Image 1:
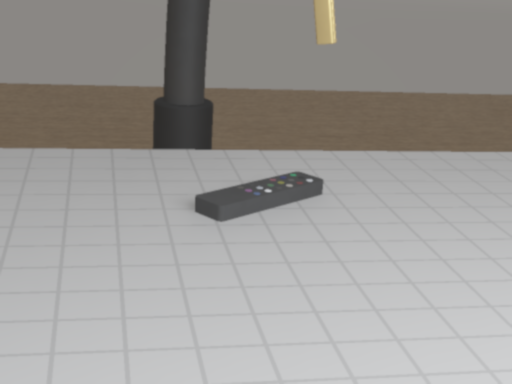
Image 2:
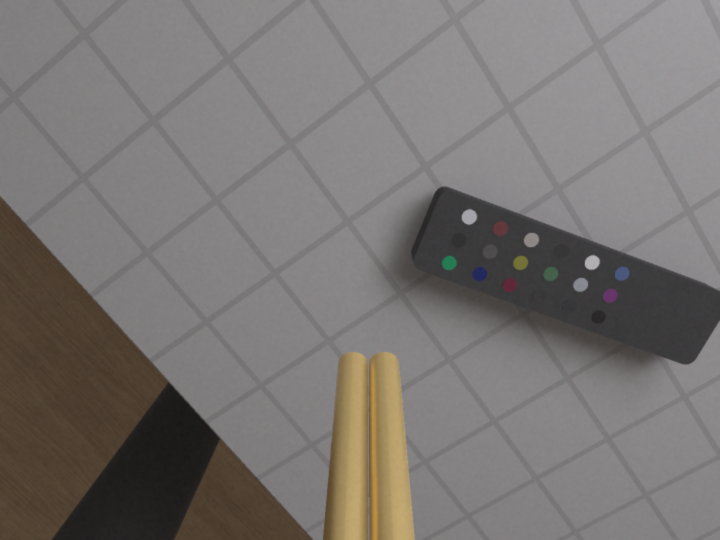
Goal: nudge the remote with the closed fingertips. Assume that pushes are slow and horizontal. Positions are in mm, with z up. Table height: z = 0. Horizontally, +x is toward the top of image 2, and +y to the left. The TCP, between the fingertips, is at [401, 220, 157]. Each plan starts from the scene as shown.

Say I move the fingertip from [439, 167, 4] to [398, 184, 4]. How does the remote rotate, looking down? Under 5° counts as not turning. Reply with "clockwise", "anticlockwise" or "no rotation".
anticlockwise

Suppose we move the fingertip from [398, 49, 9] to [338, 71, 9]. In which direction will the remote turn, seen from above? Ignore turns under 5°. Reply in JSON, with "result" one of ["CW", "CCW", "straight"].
{"result": "CW"}

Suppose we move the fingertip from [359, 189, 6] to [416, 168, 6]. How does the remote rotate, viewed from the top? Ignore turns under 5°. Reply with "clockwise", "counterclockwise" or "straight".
clockwise
